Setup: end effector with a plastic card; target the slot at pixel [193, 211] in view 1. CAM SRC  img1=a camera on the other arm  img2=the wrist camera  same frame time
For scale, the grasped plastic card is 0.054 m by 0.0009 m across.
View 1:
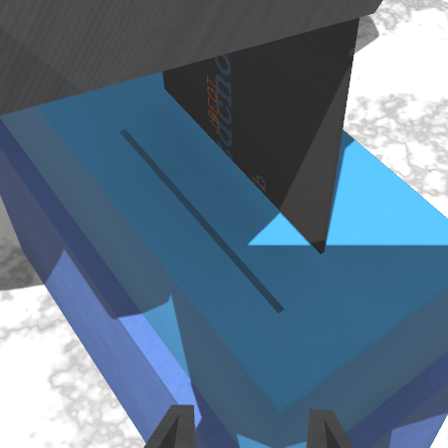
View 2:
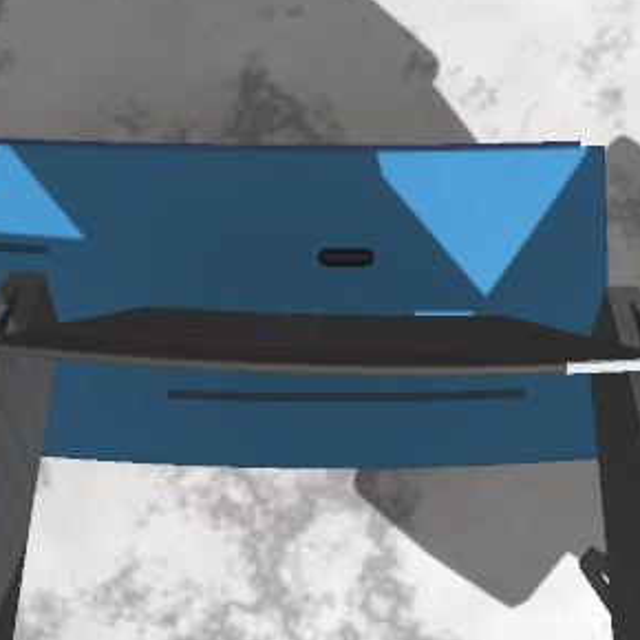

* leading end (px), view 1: (235, 162)
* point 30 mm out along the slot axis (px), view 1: (184, 99)
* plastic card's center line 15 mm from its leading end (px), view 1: (235, 109)
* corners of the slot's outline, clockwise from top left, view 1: (121, 134), (127, 131), (281, 305), (275, 309)
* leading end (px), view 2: (324, 317)
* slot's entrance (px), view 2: (345, 397)
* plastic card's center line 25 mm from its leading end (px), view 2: (324, 325)
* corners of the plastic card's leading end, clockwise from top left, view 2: (154, 306), (494, 315), (494, 320), (154, 312)
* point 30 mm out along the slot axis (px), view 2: (349, 425)
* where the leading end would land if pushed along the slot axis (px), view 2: (324, 316)
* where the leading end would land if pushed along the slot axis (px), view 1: (236, 171)
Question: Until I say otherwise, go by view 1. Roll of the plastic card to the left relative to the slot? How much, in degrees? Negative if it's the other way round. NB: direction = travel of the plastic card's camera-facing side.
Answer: +1.3
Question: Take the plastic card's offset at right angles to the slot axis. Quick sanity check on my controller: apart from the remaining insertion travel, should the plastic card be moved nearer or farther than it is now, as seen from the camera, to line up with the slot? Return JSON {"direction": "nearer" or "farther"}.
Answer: {"direction": "nearer"}
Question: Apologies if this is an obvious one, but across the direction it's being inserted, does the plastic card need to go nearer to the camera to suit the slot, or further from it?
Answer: nearer
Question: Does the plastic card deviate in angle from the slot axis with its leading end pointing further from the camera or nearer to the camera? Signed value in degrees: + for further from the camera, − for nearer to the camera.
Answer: 0.0
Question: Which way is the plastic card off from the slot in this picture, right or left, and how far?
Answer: Right, 9 mm
